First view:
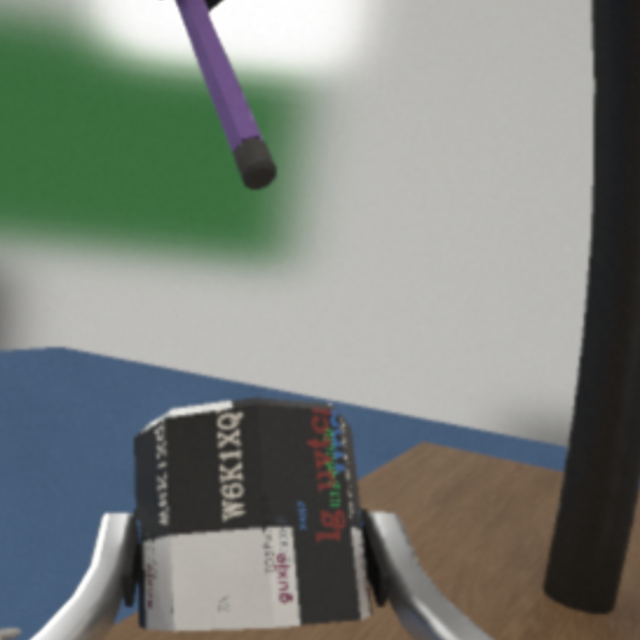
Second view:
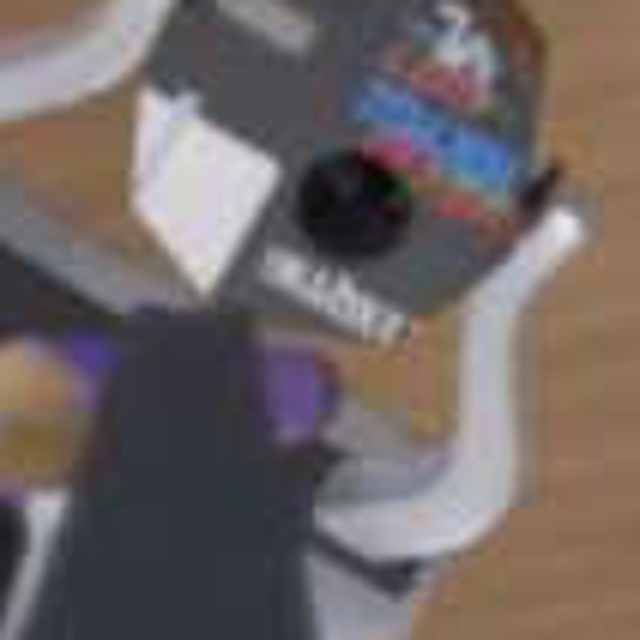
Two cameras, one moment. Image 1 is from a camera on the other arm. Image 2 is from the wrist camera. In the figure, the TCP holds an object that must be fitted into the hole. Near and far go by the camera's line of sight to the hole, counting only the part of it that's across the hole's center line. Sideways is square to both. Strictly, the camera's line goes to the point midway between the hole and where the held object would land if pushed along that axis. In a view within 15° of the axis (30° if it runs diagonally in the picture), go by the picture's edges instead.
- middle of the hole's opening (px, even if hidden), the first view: (268, 419)
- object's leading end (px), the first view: (261, 178)
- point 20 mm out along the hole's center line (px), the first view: (260, 326)
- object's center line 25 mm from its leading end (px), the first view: (232, 108)
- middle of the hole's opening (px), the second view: (353, 208)
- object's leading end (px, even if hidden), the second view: (299, 392)
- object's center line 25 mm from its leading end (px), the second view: (247, 397)
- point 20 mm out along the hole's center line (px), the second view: (328, 260)
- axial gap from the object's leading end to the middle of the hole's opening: 54.8 mm
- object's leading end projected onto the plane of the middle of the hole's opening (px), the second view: (373, 222)
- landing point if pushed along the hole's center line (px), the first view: (281, 418)

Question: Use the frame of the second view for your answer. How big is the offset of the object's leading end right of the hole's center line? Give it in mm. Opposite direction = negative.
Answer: 2.6

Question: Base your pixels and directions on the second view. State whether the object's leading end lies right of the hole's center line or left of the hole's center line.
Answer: right

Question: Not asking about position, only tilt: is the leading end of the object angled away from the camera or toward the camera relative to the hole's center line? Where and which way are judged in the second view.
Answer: away

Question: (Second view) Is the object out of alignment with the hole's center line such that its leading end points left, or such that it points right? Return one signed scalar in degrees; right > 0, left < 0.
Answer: 8

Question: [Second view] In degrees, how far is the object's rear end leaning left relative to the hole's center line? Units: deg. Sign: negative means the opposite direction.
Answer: 8

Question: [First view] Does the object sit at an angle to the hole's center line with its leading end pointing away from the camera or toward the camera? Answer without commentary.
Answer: toward

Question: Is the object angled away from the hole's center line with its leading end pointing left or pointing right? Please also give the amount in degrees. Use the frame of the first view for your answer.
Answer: 12° right

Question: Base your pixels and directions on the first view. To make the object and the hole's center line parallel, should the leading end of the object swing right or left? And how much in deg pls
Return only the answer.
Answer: 12° left
